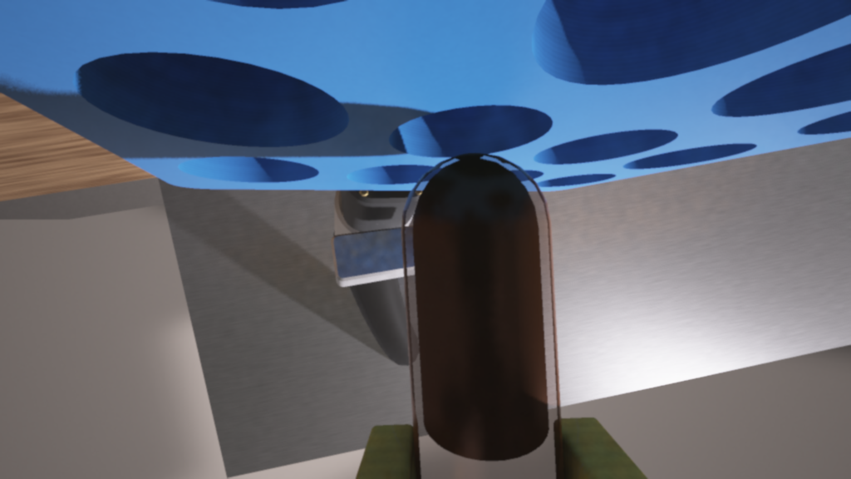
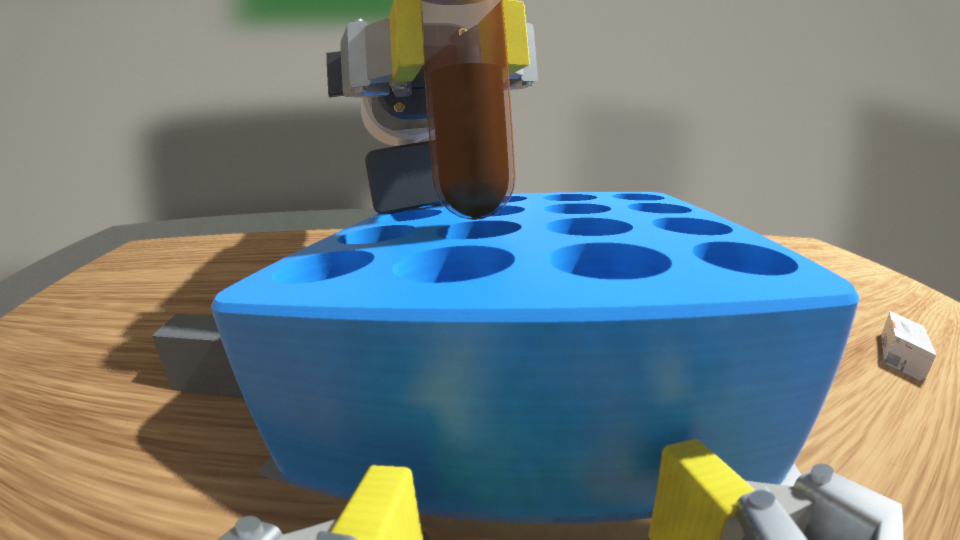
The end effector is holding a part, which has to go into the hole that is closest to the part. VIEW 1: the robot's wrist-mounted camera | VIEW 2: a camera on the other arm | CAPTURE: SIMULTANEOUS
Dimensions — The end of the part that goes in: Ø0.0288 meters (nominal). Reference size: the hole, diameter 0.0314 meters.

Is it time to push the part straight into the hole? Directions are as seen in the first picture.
Yes. It's lined up and straight, so guide it straight in.
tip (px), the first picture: (469, 156)
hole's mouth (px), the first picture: (467, 137)
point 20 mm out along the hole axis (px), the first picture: (473, 238)
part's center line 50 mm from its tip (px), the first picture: (483, 405)
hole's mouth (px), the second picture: (477, 228)
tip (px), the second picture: (477, 218)
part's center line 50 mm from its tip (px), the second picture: (466, 77)
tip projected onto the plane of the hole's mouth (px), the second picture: (477, 228)
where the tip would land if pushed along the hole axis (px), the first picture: (468, 137)
